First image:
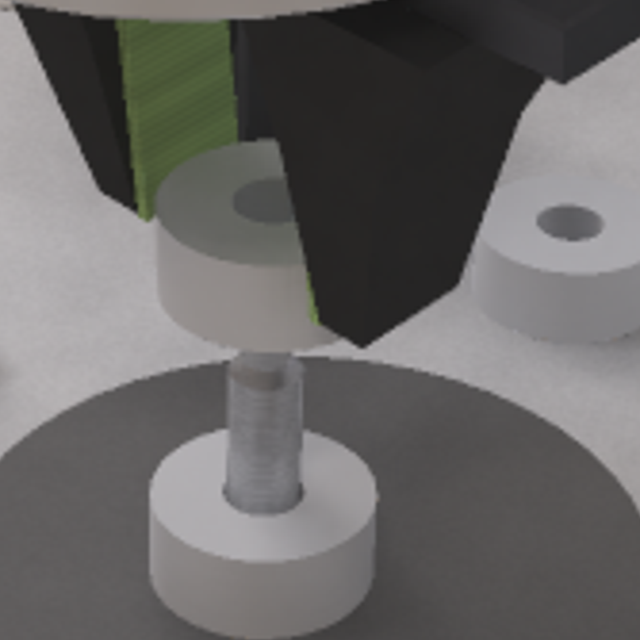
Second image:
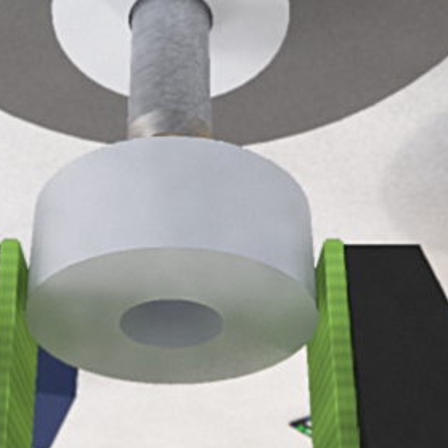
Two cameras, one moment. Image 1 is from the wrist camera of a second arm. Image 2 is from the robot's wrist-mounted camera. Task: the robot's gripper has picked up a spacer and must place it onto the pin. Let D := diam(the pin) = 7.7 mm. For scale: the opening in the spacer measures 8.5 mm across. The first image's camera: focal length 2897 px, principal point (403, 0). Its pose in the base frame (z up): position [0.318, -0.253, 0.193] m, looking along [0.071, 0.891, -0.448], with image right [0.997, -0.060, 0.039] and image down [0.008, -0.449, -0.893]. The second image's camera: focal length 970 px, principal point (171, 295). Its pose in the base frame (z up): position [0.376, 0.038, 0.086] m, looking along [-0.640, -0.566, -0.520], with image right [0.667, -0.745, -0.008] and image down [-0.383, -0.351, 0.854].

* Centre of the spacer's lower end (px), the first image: (274, 286)
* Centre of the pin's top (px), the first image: (266, 357)
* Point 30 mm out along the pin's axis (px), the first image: (272, 97)
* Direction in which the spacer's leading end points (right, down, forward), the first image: [-0.02, 0.88, 0.47]
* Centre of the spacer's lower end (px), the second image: (172, 220)
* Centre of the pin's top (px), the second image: (169, 149)
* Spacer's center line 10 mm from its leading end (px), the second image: (171, 323)
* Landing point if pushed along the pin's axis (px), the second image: (173, 145)
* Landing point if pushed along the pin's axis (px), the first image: (273, 356)
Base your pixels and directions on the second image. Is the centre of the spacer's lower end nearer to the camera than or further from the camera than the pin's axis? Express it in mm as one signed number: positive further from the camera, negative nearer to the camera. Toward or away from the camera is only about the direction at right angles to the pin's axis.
-0.6
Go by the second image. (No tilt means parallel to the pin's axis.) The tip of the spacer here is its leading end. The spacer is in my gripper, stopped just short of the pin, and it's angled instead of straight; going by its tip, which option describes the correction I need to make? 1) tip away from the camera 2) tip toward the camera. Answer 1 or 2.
1
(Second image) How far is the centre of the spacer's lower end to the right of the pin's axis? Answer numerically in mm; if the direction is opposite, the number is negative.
0.4
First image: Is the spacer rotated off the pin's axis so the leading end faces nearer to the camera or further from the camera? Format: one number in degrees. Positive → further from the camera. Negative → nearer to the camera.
1
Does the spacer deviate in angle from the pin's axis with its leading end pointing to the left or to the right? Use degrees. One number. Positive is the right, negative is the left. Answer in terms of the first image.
1
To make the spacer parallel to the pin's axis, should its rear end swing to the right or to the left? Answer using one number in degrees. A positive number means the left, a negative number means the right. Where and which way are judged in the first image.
-1
